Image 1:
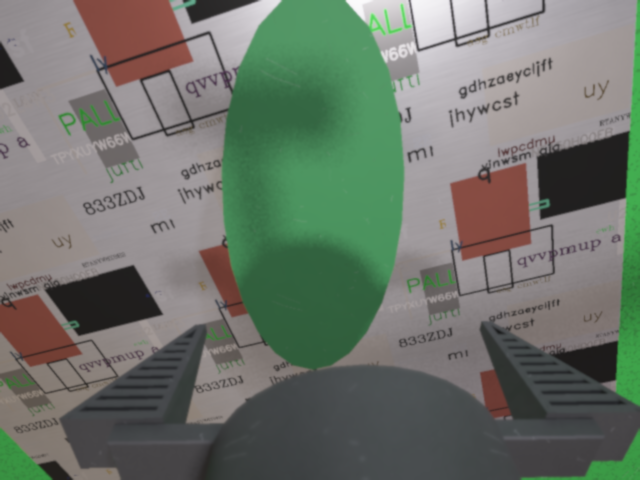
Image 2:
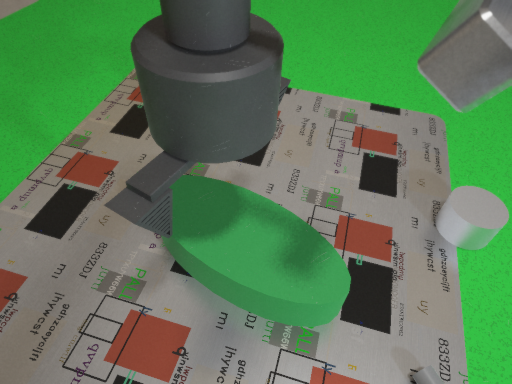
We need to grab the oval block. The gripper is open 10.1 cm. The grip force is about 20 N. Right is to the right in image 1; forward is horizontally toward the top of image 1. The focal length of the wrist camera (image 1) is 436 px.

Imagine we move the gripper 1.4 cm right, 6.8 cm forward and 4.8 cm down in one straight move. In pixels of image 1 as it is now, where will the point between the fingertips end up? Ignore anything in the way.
(377, 109)

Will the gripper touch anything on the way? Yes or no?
No

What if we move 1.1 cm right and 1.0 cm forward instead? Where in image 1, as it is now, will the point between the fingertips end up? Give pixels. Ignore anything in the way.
(375, 305)

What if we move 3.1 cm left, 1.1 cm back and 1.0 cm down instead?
(264, 333)

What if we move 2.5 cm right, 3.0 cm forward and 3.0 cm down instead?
(403, 218)

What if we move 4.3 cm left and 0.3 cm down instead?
(227, 322)
